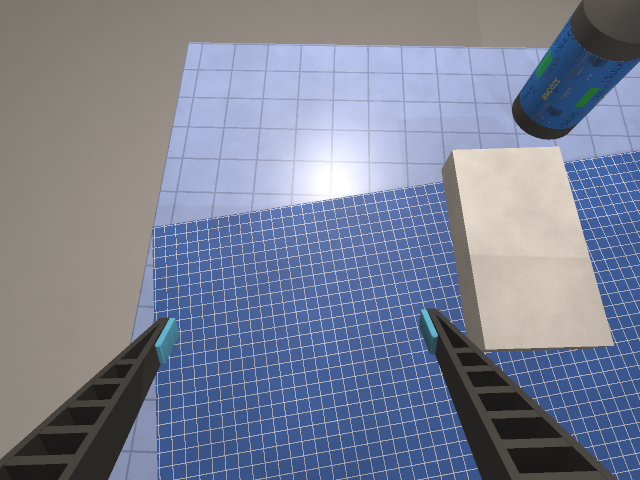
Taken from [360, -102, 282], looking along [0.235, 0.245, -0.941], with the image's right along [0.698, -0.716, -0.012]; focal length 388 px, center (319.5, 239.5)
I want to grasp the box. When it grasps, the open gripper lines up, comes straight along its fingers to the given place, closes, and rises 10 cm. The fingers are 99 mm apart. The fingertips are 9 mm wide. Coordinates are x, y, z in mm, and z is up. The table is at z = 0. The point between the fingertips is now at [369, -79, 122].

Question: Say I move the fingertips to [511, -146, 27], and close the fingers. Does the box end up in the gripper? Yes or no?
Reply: Yes

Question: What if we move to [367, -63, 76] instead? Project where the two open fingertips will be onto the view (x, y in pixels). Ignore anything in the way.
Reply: [187, 316] and [374, 310]

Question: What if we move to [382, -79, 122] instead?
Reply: [203, 301] and [440, 293]
